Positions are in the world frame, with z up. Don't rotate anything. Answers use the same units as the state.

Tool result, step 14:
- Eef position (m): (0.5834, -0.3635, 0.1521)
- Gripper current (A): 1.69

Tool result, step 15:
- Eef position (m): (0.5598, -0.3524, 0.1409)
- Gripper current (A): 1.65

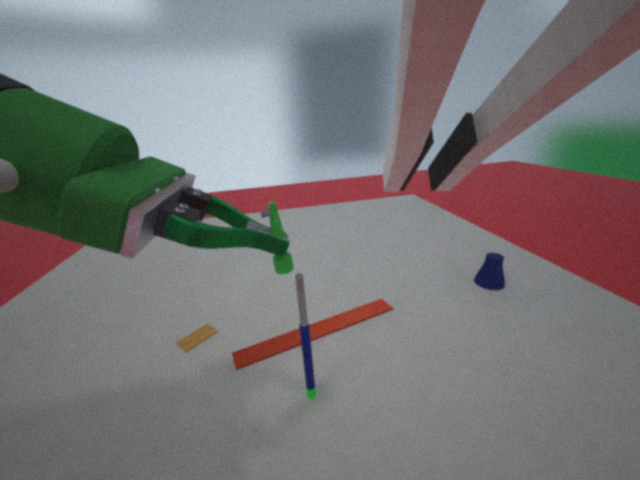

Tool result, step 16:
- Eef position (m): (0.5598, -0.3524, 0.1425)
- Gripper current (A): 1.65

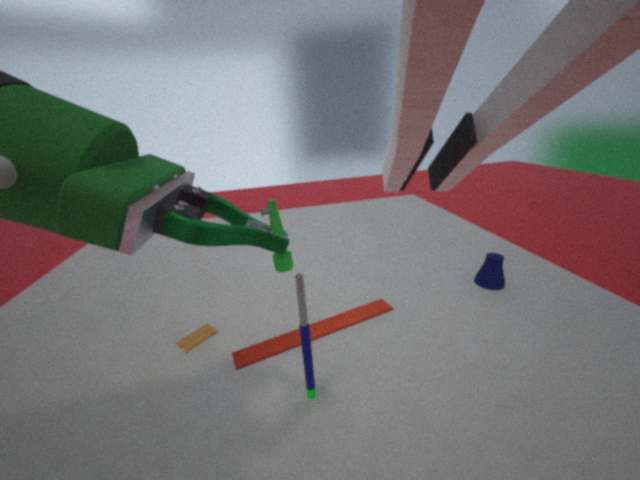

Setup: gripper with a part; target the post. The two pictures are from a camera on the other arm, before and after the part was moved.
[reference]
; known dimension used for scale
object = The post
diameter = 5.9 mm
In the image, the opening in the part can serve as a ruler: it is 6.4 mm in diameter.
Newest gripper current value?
1.65 A

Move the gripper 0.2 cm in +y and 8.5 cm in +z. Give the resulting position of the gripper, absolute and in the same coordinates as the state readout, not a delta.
(0.5598, -0.3504, 0.2275)

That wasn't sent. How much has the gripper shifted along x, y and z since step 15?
(0.0000, 0.0000, 0.0016)
